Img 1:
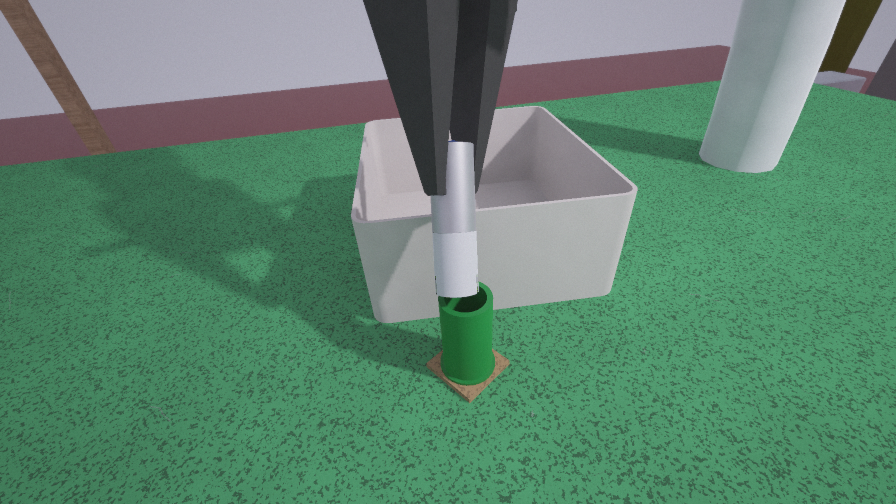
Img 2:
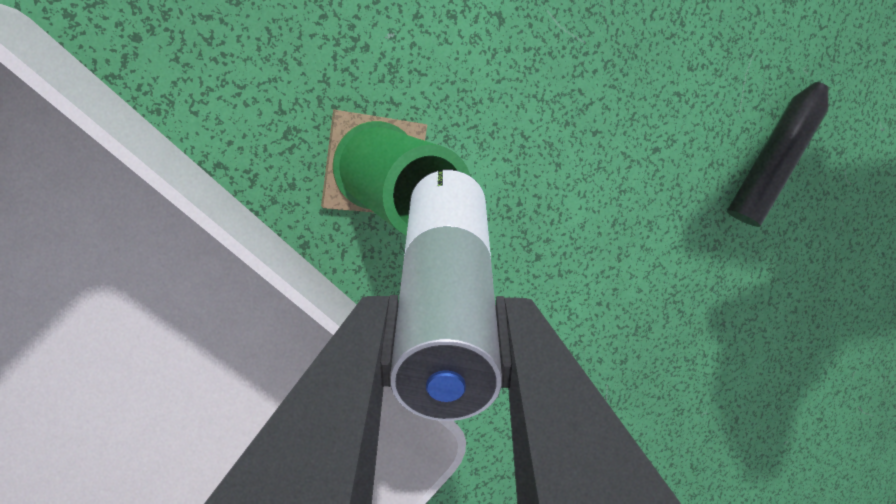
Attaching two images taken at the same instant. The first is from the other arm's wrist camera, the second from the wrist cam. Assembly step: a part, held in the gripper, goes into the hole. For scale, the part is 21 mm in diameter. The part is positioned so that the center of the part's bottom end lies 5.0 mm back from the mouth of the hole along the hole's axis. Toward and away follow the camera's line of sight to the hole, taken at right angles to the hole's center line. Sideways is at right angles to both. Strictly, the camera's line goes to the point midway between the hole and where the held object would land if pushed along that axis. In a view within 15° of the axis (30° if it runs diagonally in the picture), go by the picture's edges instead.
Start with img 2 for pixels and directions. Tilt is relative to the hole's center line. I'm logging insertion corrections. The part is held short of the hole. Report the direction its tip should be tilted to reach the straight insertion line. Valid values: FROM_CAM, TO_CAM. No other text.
TO_CAM
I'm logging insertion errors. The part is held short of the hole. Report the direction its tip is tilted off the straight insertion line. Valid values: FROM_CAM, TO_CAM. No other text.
FROM_CAM
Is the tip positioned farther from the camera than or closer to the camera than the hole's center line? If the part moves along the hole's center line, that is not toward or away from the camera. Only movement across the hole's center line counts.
Farther
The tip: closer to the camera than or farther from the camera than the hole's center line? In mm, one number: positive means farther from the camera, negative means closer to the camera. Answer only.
4.5
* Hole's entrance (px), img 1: (465, 297)
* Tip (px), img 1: (456, 292)
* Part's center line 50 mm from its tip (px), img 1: (452, 188)
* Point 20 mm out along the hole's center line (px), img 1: (464, 265)
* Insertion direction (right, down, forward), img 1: [0.05, 0.81, 0.59]
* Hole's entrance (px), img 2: (428, 193)
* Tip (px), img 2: (448, 203)
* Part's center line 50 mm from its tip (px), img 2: (446, 316)
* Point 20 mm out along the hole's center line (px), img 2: (457, 208)
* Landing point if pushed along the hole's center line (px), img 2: (441, 200)
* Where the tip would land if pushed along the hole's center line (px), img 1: (457, 299)
